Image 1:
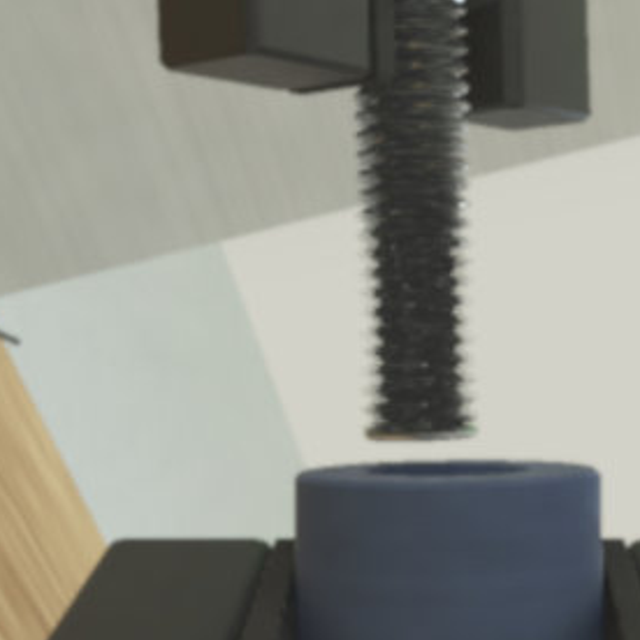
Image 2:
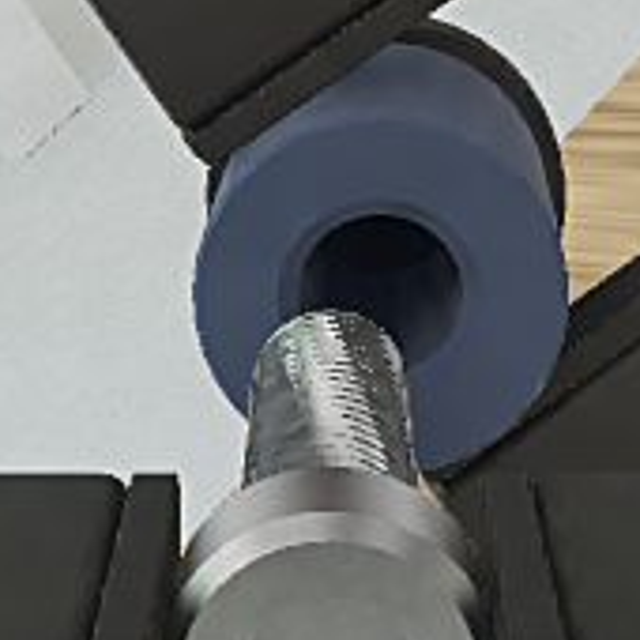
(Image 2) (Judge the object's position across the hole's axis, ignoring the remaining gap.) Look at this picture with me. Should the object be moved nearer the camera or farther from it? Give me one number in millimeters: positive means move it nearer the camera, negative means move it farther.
+5.0 mm

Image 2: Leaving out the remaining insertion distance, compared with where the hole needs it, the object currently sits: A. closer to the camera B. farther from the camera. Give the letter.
B

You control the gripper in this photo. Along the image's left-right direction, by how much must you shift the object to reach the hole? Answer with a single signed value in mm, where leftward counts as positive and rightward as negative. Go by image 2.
-2.7 mm

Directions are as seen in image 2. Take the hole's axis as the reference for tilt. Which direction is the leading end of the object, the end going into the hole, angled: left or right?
left

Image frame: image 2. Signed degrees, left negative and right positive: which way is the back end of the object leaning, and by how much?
+2.0°

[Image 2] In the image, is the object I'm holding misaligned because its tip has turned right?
No
